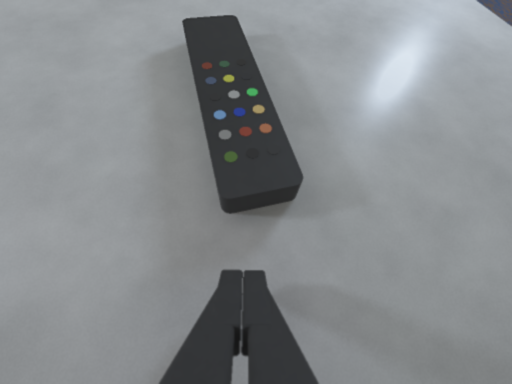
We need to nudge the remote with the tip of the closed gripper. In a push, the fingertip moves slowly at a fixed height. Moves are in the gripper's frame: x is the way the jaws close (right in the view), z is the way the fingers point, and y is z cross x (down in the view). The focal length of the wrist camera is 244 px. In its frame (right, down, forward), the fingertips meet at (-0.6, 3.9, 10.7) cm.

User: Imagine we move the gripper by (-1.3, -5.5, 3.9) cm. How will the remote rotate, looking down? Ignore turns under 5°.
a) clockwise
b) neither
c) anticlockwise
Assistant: b

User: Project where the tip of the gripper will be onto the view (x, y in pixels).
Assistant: (223, 156)

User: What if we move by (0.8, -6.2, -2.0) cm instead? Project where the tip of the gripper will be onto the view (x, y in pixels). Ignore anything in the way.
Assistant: (270, 128)
